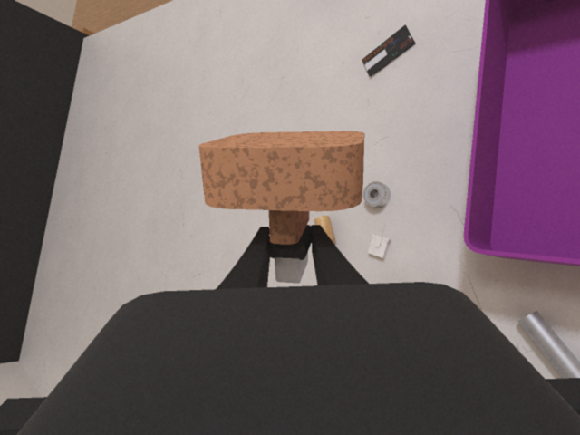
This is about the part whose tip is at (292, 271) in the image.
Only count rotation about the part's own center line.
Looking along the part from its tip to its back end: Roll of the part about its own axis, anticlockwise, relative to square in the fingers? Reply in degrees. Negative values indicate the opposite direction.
12

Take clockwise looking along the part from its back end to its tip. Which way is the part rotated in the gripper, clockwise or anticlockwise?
Clockwise

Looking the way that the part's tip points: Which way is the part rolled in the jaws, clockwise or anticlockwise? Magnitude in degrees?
12° clockwise

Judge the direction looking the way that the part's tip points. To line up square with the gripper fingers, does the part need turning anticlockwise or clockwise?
Anticlockwise
